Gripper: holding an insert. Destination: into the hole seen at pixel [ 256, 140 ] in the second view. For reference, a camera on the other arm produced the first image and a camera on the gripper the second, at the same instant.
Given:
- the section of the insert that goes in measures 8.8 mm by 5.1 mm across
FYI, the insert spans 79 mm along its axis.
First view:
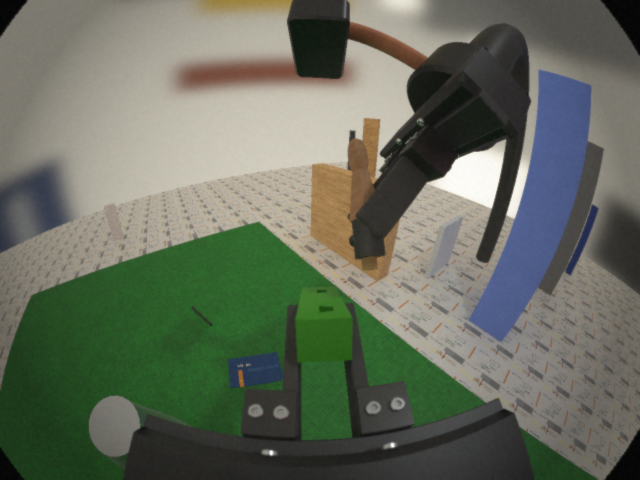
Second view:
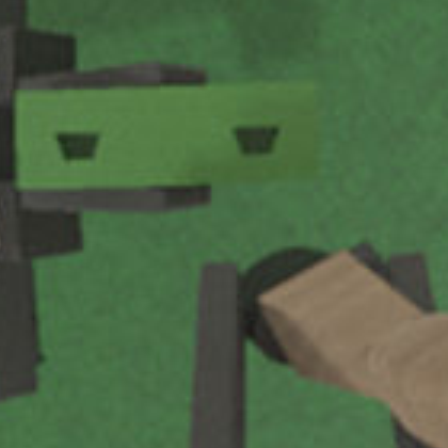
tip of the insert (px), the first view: (370, 269)
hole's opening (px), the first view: (322, 291)
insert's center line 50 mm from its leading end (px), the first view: (361, 182)
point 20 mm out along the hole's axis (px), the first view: (321, 252)
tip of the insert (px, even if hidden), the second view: (272, 287)
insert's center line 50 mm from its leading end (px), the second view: (381, 344)
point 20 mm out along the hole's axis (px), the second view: (263, 138)
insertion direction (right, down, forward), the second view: [-0.07, 0.11, 0.99]
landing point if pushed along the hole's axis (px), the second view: (268, 277)
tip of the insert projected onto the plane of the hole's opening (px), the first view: (371, 288)

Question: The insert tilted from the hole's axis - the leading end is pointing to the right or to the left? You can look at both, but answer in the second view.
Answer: left

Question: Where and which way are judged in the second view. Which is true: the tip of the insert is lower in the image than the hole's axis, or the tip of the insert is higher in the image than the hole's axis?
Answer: lower

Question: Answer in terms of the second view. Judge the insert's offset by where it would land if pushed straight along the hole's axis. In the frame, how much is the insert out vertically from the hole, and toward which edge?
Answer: 26.2 mm, toward the bottom edge

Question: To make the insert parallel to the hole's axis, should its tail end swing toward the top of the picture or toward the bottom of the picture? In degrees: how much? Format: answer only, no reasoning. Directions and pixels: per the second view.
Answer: down, 2 deg

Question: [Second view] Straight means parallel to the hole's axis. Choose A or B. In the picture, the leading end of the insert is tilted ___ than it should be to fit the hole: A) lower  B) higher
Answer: A

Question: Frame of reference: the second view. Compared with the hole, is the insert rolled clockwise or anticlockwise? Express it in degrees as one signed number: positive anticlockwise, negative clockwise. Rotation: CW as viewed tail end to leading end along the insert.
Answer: +24

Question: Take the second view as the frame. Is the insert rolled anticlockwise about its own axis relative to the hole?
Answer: yes

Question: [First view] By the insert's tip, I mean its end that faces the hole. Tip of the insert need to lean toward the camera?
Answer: No

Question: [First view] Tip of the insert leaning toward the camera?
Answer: Yes
